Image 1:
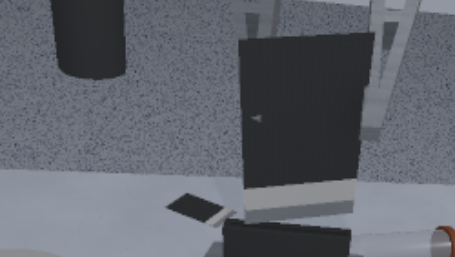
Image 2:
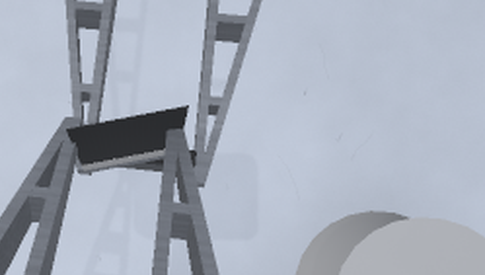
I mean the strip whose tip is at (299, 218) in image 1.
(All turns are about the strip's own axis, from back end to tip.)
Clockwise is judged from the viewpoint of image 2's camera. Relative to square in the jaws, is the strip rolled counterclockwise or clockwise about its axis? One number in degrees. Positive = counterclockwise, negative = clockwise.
+18
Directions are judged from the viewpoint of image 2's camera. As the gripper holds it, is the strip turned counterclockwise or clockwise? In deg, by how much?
counterclockwise, 18°
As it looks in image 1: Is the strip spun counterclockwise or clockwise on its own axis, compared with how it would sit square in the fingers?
counterclockwise
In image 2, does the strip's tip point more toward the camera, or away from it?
away
